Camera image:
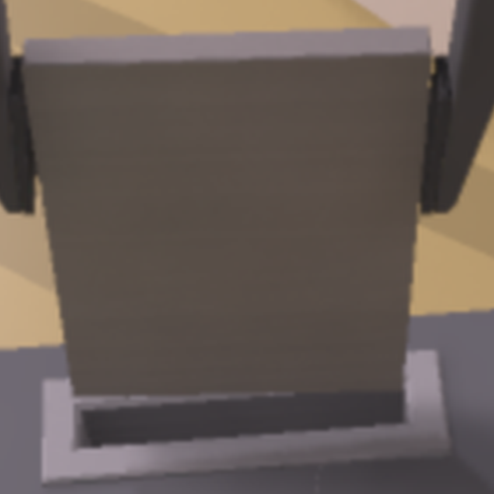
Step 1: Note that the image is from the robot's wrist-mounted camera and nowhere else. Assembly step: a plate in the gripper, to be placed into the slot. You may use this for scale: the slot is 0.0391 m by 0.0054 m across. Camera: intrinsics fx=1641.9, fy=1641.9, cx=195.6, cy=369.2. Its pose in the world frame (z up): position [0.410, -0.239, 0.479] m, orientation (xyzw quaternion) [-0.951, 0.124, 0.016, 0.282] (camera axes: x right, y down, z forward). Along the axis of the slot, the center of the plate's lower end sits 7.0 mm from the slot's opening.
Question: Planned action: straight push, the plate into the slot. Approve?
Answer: No. Tilt the plate's back end 4° left and 7° toward the camera, pivoting on its leading end. Then slide it straight in.
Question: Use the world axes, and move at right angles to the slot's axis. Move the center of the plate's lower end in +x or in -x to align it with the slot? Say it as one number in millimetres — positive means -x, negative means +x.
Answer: 0.0
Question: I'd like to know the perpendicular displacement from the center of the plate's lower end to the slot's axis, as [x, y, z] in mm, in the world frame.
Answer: [0.0, -0.1, 0.0]
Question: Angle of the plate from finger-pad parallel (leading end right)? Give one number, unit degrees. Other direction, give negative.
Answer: +2
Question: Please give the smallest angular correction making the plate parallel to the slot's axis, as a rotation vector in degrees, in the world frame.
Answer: [7, -5, 0]
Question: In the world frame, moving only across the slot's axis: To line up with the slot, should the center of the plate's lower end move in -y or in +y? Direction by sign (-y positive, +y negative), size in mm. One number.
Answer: +0.1
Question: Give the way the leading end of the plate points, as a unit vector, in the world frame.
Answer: [-0.09, -0.12, -0.99]
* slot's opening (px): (241, 413)
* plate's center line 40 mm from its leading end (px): (228, 116)
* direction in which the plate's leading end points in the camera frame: [0.04, 0.64, 0.76]
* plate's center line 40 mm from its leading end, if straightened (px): (203, 158)
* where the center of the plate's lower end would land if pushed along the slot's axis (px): (242, 412)
